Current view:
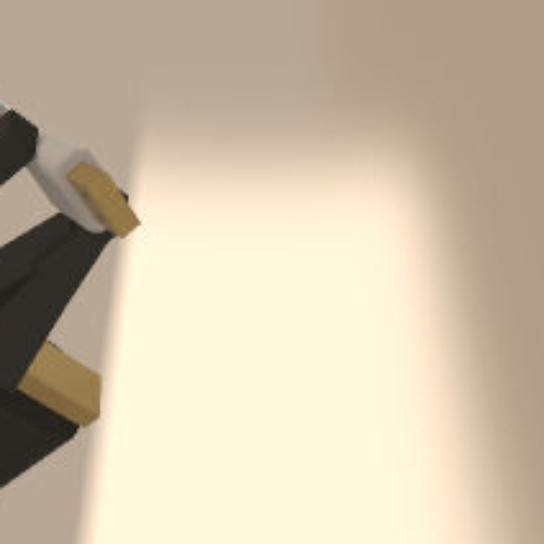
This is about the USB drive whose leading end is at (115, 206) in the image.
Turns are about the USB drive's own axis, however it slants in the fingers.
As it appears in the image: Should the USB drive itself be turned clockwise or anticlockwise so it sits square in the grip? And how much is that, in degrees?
Anticlockwise, 17°

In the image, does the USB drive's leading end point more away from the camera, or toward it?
Toward

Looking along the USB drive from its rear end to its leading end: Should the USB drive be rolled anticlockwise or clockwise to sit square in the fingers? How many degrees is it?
Clockwise, 17°

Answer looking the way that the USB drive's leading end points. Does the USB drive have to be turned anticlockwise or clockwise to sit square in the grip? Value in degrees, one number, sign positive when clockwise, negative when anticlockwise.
17

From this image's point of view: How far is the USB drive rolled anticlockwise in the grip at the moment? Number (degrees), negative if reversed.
-17
